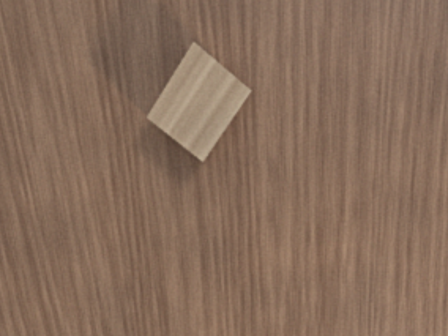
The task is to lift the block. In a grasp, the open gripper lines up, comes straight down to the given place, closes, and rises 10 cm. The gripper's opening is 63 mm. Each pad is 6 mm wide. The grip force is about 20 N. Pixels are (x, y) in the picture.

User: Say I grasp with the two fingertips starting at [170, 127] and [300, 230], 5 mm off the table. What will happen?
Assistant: A finger hits the block on the way in.
